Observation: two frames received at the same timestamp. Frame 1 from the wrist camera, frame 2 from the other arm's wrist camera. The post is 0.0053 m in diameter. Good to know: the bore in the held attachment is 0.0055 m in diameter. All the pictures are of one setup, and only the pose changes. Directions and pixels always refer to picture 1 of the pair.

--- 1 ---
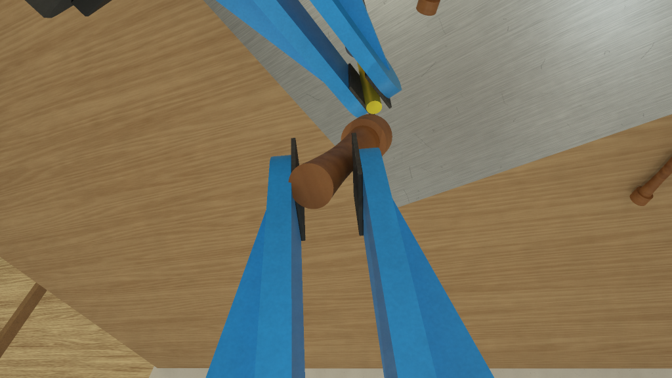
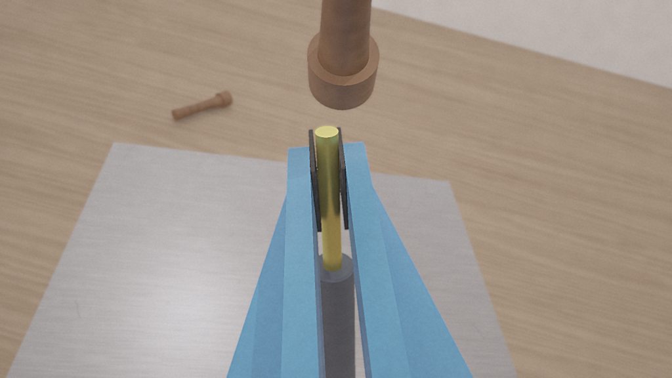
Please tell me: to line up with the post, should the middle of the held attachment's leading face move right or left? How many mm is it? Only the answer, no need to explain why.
Right, 3.0 mm

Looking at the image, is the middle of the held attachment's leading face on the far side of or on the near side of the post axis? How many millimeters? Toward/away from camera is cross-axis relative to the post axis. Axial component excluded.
Far side, 2.2 mm
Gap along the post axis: 11.3 mm

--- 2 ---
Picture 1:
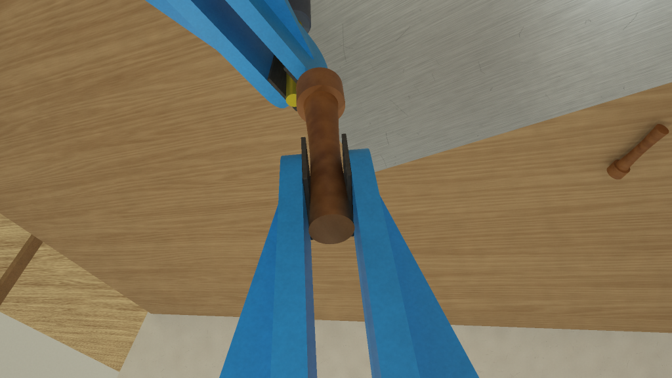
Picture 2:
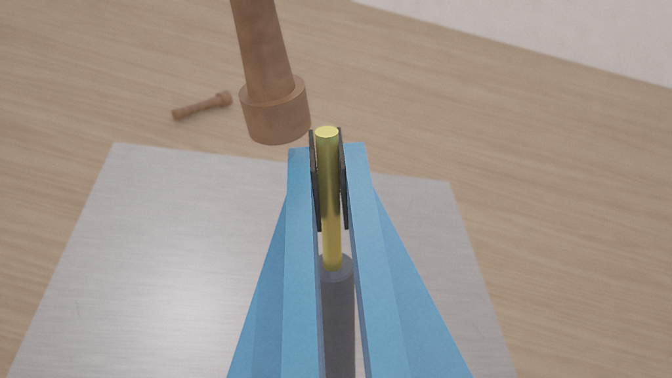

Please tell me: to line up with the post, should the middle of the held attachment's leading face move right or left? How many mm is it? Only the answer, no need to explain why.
Left, 7.8 mm

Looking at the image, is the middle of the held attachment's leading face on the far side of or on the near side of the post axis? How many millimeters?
Near side, 6.6 mm
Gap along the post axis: 1.8 mm

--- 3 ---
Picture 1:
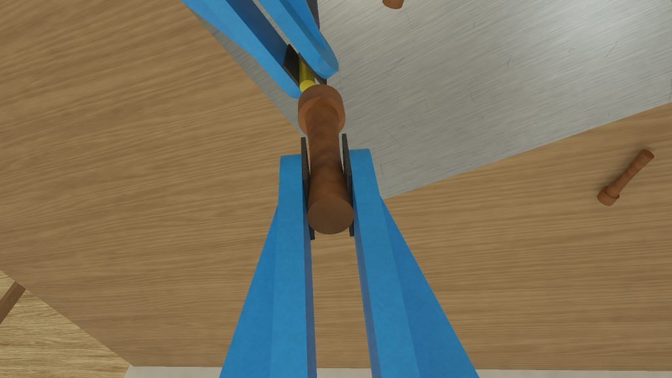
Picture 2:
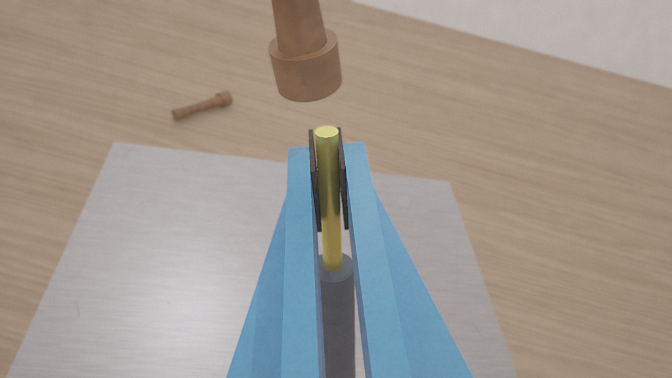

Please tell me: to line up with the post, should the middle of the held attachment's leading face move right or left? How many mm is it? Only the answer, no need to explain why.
Left, 3.6 mm

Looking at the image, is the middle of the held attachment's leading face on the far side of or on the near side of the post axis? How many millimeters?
0.0 mm
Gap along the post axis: 10.6 mm

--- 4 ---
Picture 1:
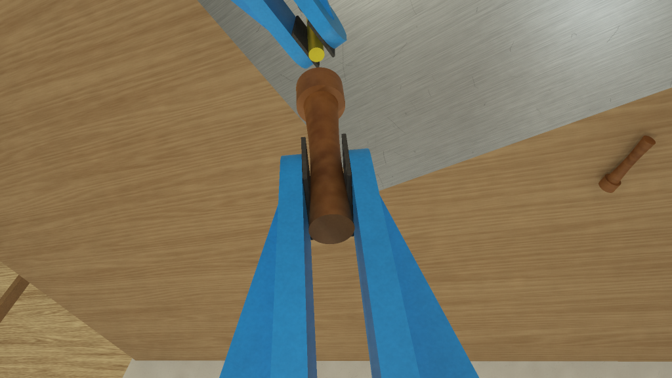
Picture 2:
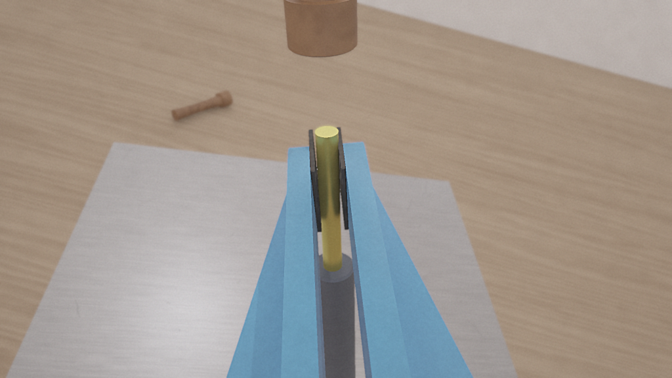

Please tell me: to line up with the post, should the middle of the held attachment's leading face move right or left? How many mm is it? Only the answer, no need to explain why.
0.0 mm

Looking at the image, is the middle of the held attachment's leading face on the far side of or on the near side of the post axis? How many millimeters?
0.0 mm
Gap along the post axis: 19.6 mm

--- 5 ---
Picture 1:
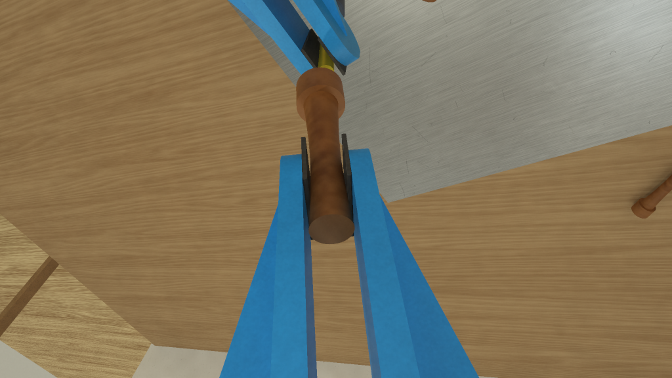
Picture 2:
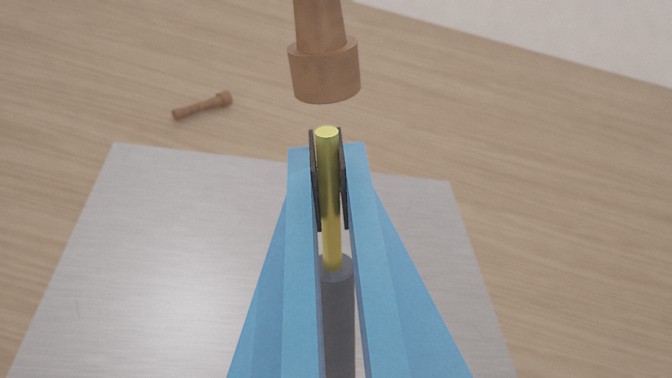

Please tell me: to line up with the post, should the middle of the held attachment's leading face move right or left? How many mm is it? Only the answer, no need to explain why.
Right, 1.7 mm

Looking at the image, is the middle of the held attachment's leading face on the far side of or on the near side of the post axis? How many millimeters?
Near side, 1.2 mm
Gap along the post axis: 10.6 mm
